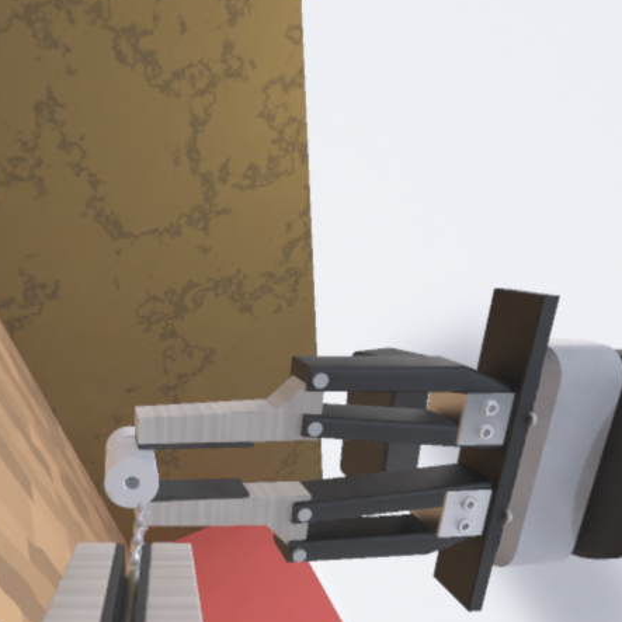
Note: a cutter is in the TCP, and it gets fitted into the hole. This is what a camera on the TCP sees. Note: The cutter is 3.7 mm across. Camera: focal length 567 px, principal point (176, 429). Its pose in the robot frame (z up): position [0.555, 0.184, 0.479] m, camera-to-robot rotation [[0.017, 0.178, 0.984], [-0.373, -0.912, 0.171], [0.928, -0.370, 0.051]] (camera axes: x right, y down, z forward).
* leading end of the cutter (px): (143, 506)
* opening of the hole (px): (131, 483)
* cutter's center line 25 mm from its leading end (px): (137, 552)
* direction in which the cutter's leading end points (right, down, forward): [0.00, -0.29, 0.96]
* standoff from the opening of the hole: 11.3 mm
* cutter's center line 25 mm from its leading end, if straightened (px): (148, 556)
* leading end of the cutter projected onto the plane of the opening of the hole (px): (141, 489)

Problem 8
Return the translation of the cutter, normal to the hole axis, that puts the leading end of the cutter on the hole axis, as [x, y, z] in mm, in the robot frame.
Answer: [-1.2, 2.4, -2.0]

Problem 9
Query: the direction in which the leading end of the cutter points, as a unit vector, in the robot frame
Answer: [0.89, 0.43, 0.15]

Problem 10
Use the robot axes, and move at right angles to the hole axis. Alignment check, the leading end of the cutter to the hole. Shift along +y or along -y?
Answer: +y

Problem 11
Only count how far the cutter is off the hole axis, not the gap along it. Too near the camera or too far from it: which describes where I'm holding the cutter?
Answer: Too far from it.

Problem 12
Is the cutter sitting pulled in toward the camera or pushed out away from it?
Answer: Pushed out away from the camera, 2.0 mm.

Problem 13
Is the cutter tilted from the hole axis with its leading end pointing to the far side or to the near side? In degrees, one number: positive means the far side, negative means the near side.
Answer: 2.9

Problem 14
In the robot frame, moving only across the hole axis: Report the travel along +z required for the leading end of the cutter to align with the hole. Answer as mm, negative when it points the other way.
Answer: -2.0

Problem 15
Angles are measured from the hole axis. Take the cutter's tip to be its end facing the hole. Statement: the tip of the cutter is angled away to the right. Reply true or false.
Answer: true

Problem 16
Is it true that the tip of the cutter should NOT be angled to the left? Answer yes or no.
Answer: no
